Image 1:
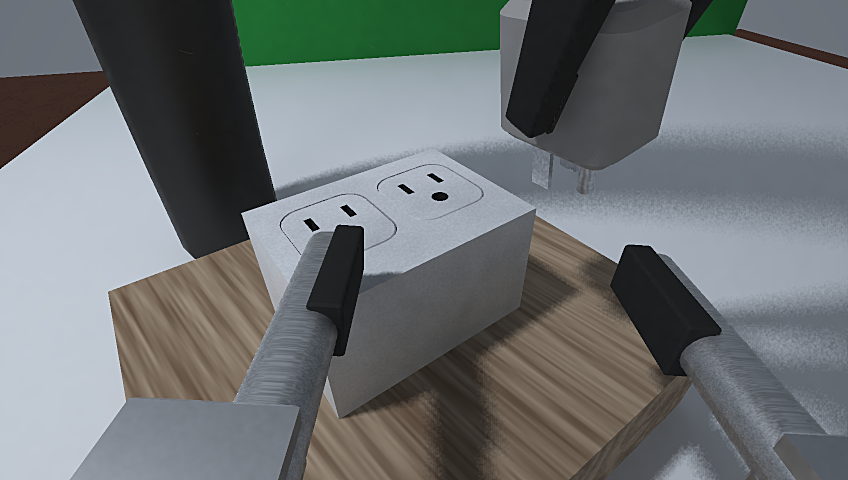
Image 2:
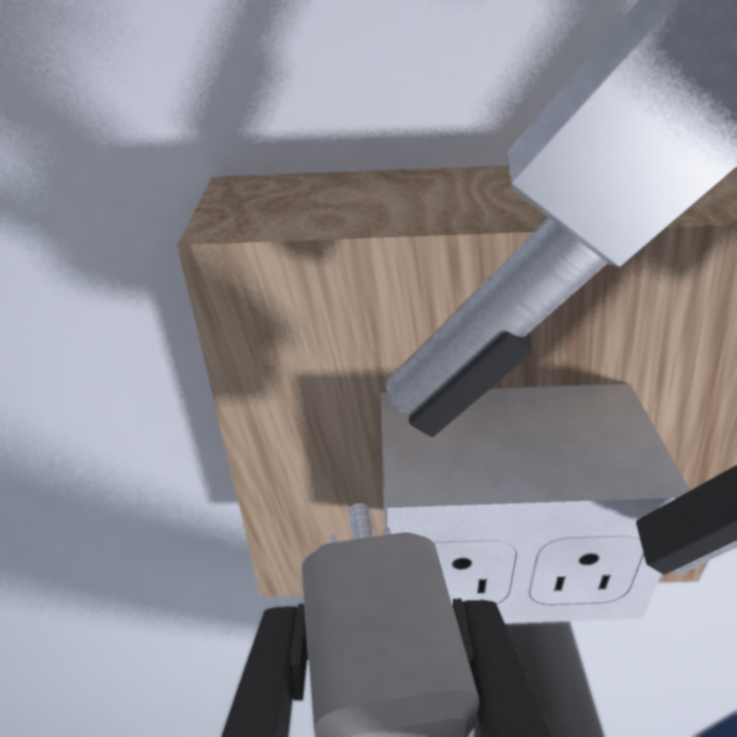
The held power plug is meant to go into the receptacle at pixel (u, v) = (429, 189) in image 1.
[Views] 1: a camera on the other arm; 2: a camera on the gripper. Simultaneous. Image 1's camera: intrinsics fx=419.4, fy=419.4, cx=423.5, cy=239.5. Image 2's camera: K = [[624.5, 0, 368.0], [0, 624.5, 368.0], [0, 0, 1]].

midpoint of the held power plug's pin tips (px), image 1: [568, 183]
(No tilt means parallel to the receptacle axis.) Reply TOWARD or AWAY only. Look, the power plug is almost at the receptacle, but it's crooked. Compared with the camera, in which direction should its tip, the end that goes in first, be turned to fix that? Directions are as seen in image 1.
TOWARD
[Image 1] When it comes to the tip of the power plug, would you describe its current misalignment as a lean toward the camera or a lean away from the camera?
Away
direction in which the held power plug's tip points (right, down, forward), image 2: [-0.15, -0.61, 0.78]
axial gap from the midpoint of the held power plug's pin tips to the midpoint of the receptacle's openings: 8.9 mm
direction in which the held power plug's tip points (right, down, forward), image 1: [0.13, 0.74, 0.66]
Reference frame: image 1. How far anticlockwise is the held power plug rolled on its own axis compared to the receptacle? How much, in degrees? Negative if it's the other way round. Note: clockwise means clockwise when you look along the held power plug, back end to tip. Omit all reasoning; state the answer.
0
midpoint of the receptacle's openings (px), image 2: [460, 576]
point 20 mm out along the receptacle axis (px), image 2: [471, 644]
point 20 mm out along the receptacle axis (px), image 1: [428, 134]
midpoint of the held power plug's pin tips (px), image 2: [359, 524]
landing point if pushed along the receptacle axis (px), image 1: [563, 207]
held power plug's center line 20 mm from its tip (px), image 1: [575, 122]
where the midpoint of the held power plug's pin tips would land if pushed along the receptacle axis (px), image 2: [359, 495]
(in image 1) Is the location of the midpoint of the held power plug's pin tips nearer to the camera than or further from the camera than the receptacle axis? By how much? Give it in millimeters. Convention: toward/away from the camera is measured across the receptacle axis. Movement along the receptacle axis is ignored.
4.9 mm nearer
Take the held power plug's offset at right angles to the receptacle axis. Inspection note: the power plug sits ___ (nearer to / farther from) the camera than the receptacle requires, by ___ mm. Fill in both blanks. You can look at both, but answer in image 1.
Nearer to, 4.9 mm
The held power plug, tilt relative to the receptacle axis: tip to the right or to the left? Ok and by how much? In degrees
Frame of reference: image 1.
6° right
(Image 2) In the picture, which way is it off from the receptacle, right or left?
left
